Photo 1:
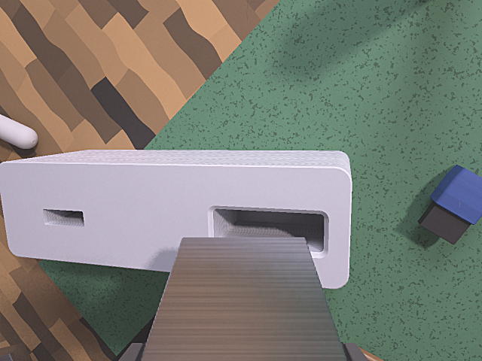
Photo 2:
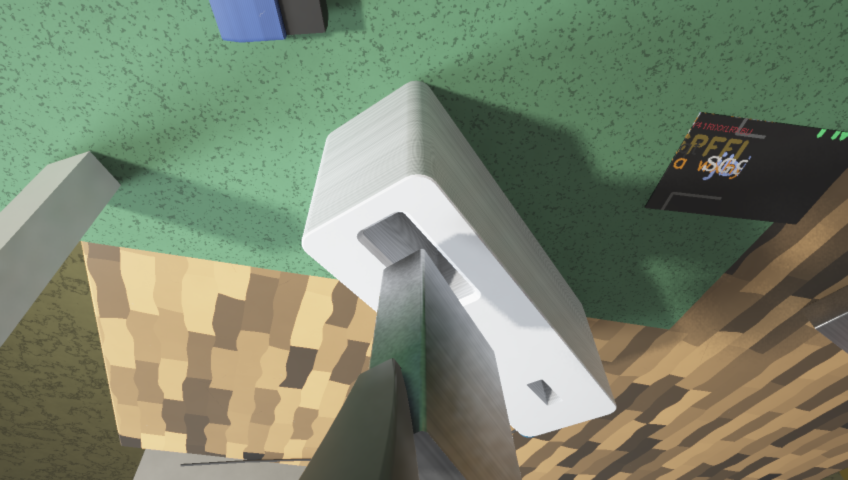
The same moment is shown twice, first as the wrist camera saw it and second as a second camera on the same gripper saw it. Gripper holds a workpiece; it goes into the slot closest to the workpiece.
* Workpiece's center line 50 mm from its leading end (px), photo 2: [448, 431]
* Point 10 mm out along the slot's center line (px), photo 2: [423, 288]
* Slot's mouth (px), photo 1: [265, 231]
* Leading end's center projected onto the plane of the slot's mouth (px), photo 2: [438, 271]
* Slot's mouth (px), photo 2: [422, 268]
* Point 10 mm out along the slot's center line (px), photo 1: [260, 238]
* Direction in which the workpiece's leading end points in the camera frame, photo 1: [0.00, -0.33, 0.94]
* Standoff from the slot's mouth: 19.6 mm
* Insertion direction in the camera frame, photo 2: [-0.02, -0.67, 0.74]
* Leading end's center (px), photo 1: [243, 254]
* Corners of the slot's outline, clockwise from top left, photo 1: [211, 209], [324, 215], [323, 254], [212, 245]

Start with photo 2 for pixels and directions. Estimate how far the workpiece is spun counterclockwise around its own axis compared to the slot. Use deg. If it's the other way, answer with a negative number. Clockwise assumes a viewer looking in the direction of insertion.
-2

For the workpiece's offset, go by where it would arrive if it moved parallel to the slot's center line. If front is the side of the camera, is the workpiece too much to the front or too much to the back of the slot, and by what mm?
Too much to the back, 2.2 mm.

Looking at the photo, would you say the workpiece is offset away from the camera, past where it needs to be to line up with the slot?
Yes

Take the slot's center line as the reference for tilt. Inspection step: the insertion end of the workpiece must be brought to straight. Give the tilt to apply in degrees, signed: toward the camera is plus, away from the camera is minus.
17°

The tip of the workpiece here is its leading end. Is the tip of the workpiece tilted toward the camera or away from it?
away
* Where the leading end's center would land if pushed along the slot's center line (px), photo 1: [255, 238]
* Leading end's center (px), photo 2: [441, 313]
